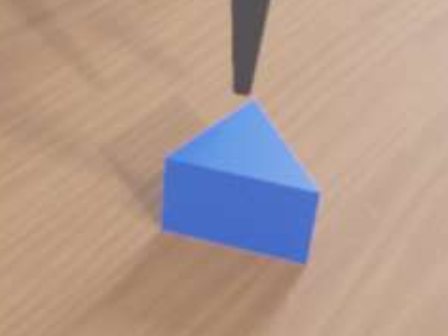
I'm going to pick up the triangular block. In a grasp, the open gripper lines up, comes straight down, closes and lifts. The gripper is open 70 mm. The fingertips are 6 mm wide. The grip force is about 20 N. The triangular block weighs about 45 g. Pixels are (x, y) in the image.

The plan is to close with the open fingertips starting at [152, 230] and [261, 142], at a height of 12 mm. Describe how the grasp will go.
It's held firmly, and lifts cleanly.
